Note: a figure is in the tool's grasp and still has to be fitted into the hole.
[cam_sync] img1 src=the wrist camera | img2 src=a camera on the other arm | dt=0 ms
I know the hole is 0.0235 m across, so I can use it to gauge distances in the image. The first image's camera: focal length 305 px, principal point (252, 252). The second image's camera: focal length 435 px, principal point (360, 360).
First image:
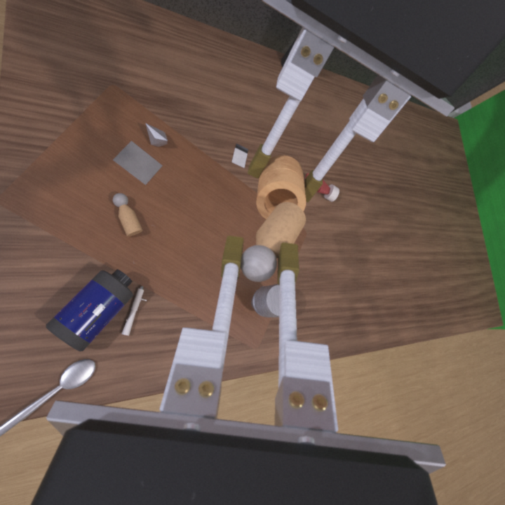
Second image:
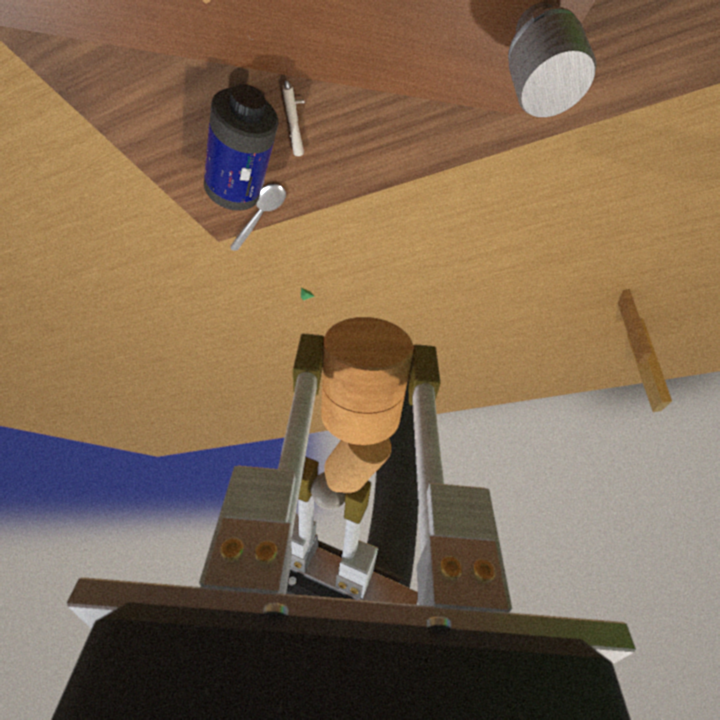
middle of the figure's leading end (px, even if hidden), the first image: (289, 216)
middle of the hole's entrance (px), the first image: (280, 203)
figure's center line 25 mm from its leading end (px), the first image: (275, 237)
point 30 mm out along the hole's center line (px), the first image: (280, 229)
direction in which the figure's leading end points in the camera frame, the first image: [0.42, -0.58, 0.70]
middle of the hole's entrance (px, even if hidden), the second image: (360, 414)
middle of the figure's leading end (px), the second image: (369, 441)
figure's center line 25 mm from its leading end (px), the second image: (348, 467)
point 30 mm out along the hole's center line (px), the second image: (355, 458)
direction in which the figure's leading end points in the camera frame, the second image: [0.40, -0.63, -0.66]
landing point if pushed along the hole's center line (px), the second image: (372, 418)
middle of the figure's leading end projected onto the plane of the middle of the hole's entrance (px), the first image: (289, 204)

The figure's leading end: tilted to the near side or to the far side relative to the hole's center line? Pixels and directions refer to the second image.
near side

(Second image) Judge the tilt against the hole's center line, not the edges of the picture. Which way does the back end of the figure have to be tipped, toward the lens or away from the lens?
Toward the lens

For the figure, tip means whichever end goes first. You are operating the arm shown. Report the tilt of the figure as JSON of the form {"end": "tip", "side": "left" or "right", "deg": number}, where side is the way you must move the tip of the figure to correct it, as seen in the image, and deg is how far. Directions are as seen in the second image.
{"end": "tip", "side": "left", "deg": 20}

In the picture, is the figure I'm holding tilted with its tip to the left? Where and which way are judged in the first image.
No

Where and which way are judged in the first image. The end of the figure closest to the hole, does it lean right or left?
It leans right.
